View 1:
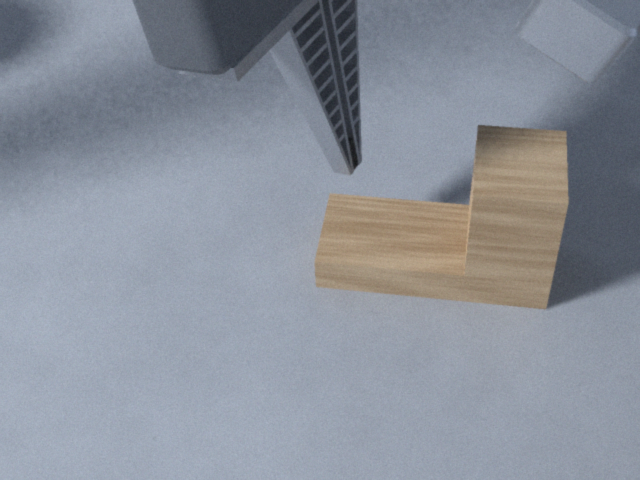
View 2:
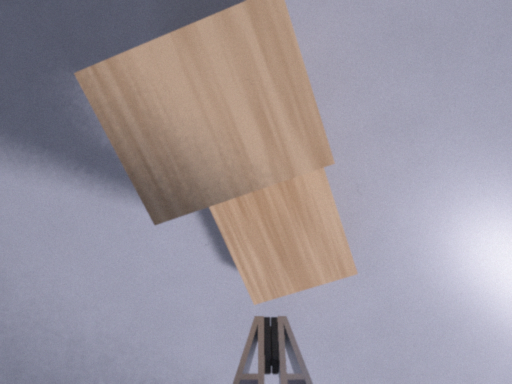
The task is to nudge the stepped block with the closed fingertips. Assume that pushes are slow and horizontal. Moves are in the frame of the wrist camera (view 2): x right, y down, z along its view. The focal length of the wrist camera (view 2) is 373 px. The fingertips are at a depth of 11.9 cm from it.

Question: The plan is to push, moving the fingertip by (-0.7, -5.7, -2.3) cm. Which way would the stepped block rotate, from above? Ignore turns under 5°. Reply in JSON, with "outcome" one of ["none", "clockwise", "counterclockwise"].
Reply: {"outcome": "none"}
